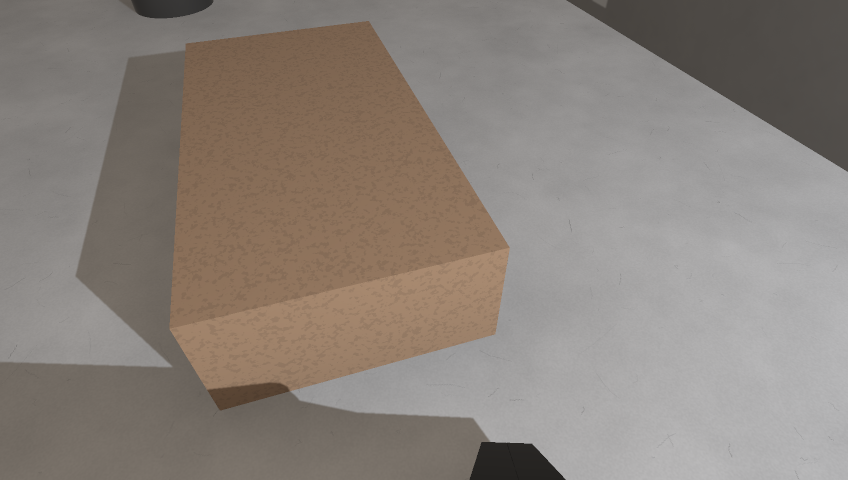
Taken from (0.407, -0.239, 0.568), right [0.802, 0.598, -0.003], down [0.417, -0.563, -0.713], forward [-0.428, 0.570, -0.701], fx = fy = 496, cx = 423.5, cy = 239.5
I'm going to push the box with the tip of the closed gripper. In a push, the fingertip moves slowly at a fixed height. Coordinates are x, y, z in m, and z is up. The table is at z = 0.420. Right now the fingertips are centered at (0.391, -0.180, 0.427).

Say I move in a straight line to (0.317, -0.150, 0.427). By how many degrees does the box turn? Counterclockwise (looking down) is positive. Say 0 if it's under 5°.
0
